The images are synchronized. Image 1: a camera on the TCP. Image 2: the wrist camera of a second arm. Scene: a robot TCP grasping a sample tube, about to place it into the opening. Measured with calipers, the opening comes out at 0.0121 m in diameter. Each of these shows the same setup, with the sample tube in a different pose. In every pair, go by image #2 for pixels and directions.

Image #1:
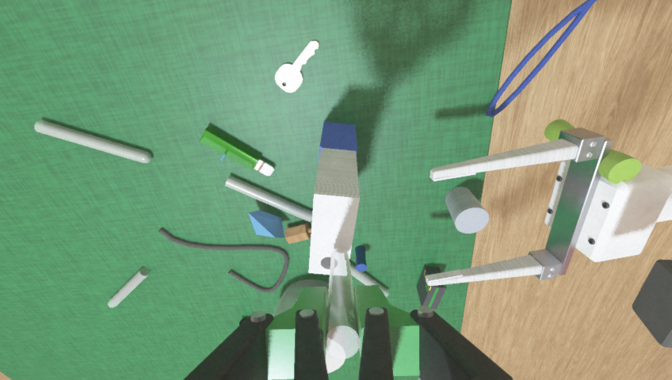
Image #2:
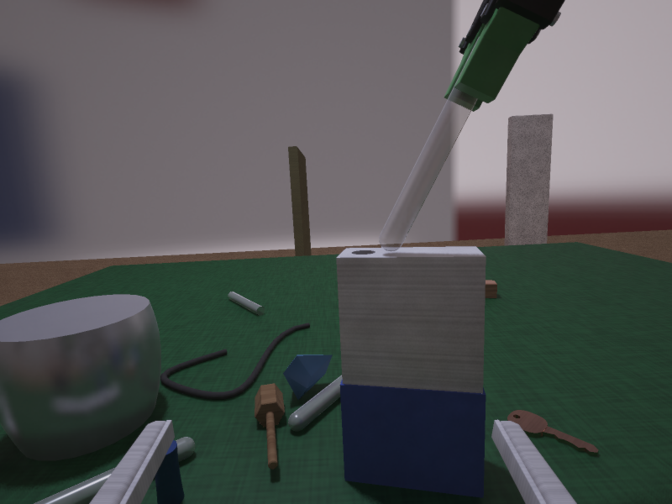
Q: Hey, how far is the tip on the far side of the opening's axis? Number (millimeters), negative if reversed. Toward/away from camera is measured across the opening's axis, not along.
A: -7.3
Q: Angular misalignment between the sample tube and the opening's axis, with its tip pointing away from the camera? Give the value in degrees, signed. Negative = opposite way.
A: 1
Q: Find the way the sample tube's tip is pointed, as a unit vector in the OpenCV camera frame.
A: [-0.42, 0.88, 0.22]

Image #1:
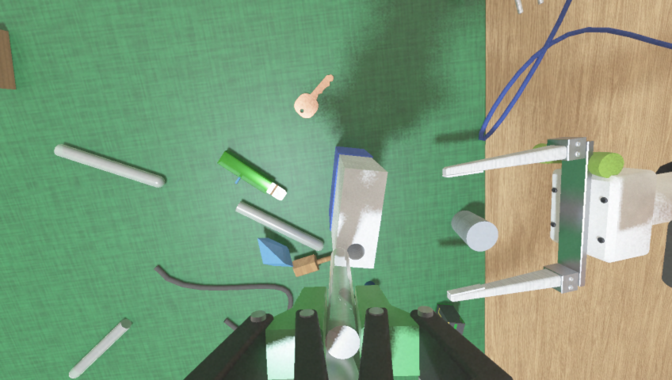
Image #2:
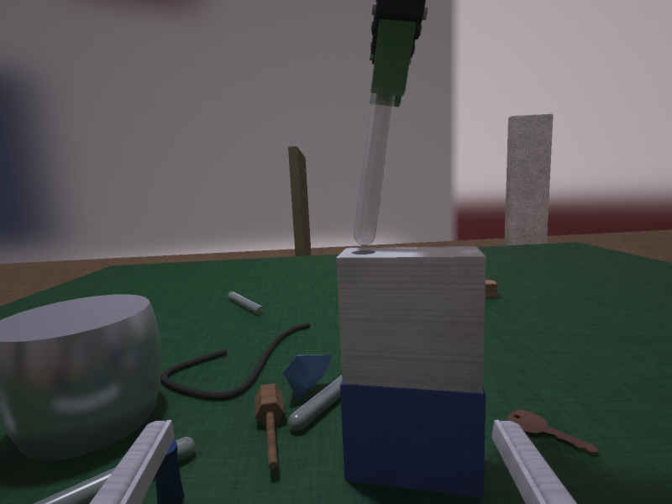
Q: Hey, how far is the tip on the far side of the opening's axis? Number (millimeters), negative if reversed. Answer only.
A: 10.7
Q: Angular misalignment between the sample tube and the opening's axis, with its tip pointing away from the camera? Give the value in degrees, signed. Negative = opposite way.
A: -2
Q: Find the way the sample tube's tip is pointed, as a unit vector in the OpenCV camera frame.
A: [-0.12, 0.98, 0.14]

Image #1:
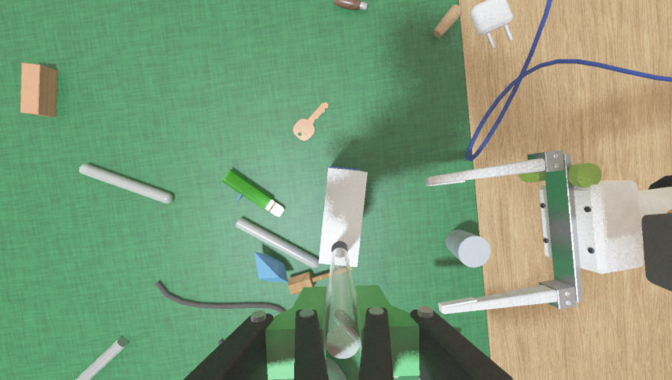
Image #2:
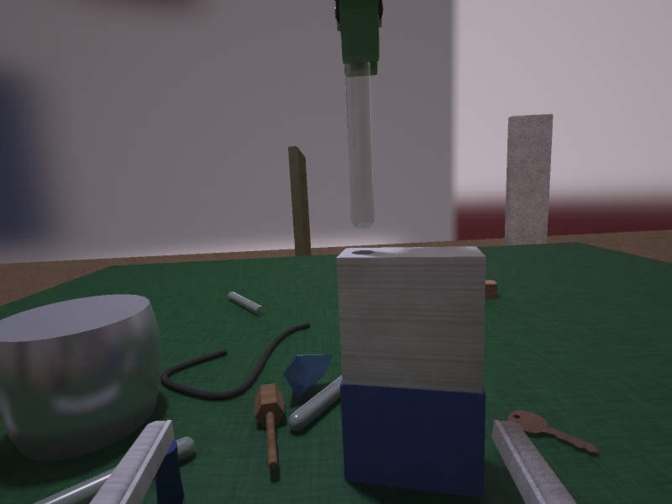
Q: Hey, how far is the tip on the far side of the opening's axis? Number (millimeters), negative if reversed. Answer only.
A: 0.0
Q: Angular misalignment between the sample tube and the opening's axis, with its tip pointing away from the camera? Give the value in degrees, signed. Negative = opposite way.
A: 0
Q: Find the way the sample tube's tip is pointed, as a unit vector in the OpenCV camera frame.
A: [0.05, 0.98, 0.17]

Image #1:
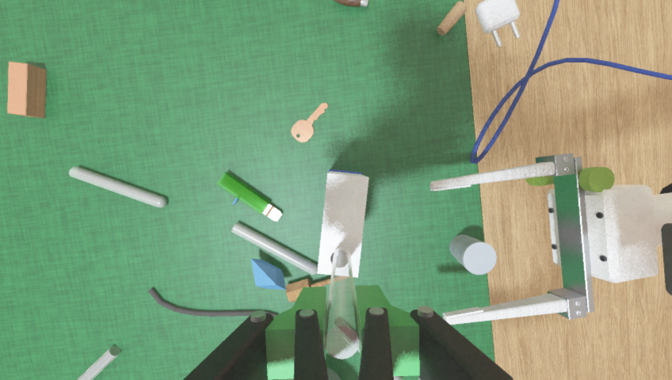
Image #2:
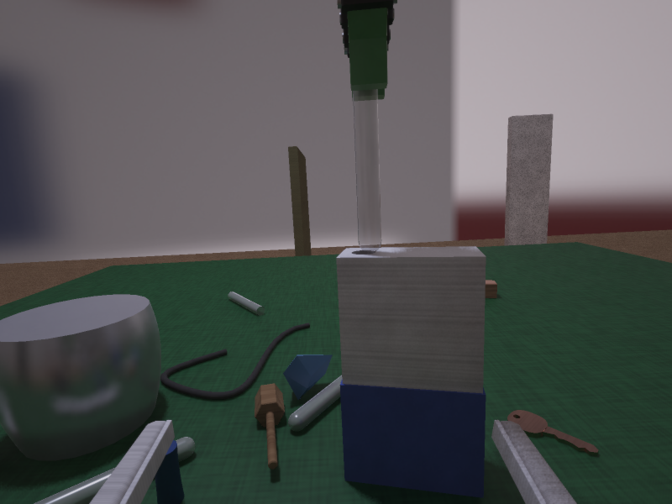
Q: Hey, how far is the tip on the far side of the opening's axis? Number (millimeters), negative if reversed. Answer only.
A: -1.8
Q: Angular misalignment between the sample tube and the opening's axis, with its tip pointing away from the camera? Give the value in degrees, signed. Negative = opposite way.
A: -1
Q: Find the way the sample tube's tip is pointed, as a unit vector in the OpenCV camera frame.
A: [0.05, 0.99, 0.15]

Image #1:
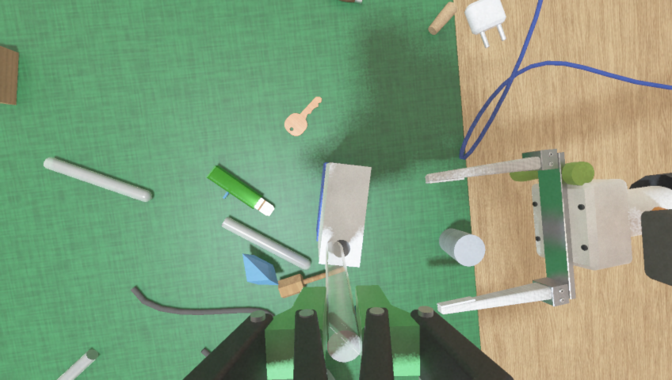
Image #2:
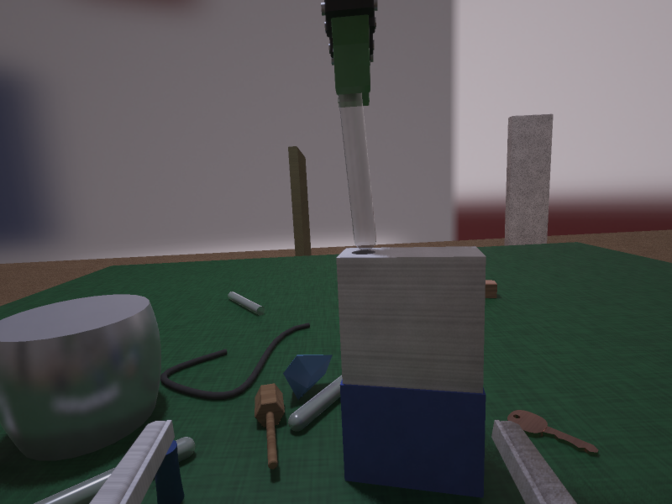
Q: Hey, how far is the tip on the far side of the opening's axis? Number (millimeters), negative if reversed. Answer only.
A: 5.0
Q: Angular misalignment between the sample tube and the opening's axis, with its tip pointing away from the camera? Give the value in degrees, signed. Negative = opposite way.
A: -2
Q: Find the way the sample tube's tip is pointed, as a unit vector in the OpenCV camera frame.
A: [0.12, 0.98, 0.13]

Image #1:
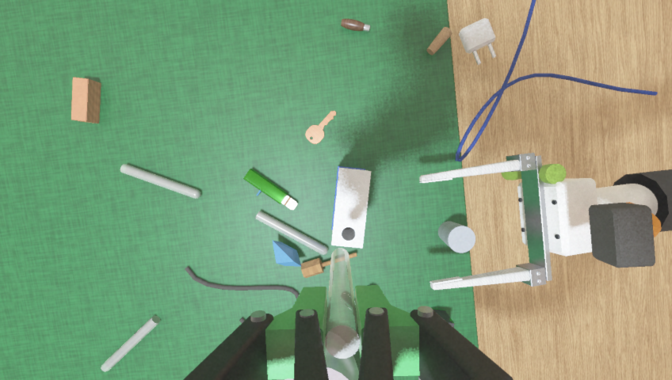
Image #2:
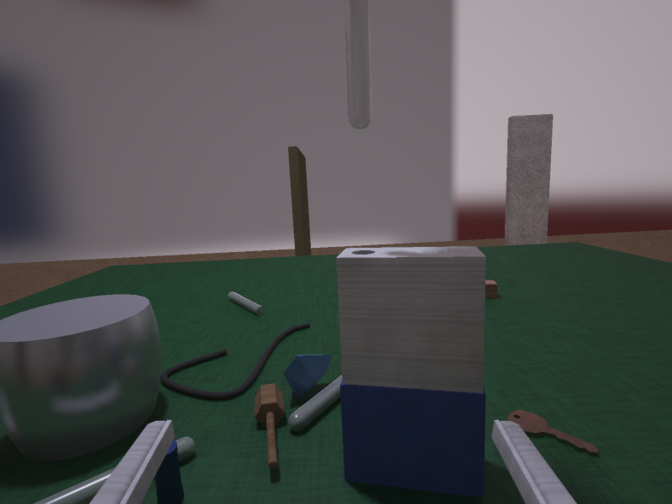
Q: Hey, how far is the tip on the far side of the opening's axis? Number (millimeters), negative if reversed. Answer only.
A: 7.8
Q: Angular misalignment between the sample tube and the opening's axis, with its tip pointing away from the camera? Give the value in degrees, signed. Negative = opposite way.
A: 0
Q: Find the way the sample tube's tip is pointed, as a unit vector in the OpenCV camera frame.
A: [0.04, 0.98, 0.17]
